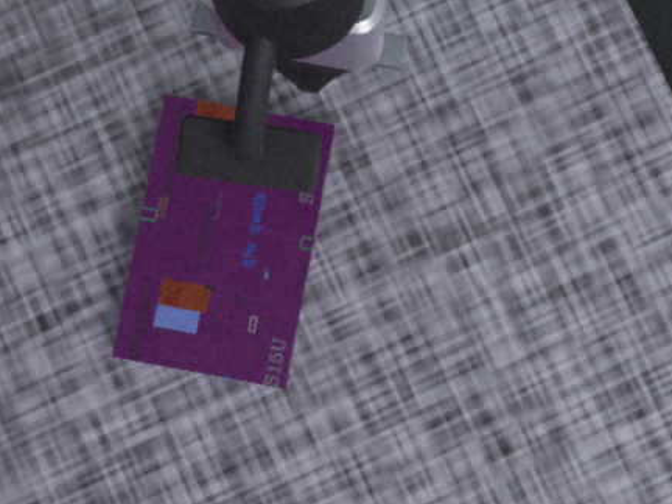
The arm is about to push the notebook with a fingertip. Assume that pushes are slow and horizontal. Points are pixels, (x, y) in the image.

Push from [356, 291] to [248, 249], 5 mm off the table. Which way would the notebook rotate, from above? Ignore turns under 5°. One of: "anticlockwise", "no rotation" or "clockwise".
no rotation
